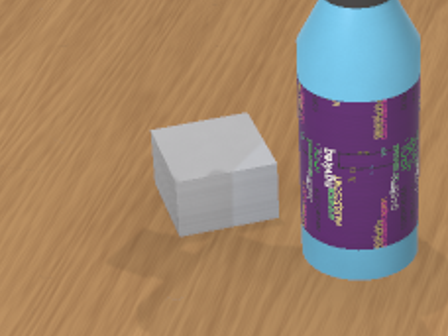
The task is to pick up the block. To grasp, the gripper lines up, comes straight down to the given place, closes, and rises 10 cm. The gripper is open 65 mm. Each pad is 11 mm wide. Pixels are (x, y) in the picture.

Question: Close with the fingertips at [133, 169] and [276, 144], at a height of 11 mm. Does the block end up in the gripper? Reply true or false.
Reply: true
